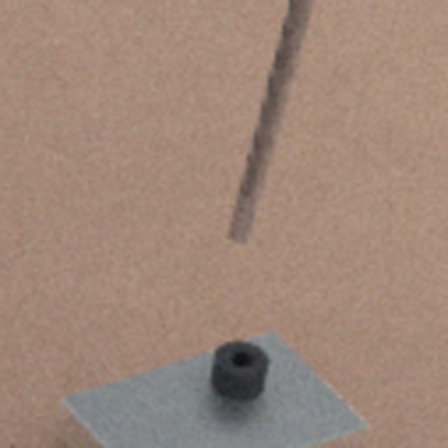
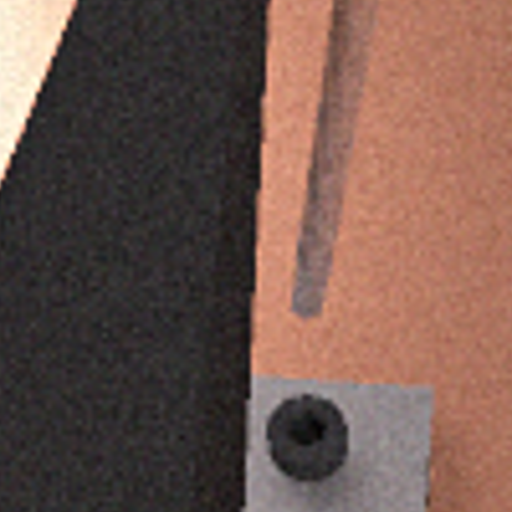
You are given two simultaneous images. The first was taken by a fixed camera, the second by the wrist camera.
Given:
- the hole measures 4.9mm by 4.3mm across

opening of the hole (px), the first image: [241, 358]
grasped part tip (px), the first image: [238, 238]
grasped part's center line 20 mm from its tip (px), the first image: [262, 146]
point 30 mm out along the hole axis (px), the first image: [265, 229]
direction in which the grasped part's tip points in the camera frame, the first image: [-0.14, 0.78, 0.61]
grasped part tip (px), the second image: [306, 305]
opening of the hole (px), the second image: [306, 429]
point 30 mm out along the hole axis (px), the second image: [296, 332]
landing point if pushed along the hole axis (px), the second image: [312, 381]
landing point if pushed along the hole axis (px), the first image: [220, 335]
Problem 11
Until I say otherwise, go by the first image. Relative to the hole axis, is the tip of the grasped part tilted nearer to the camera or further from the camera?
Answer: nearer
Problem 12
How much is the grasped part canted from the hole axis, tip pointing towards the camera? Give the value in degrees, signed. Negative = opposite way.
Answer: 4.6
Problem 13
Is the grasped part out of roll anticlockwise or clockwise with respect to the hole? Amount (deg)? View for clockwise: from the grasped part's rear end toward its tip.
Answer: Hard to tell from this view: probably between 28.0° clockwise and 10.0° anticlockwise. I'd look again from closer, or from another side.
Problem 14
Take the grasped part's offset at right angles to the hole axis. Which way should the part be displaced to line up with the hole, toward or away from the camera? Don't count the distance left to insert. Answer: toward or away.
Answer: toward
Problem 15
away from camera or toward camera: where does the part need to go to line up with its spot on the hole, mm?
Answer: toward camera, 6 mm
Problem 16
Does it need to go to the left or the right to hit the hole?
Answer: right
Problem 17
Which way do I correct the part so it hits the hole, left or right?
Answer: right
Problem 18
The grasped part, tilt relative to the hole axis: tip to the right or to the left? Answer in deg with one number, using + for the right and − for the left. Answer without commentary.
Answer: -4.3
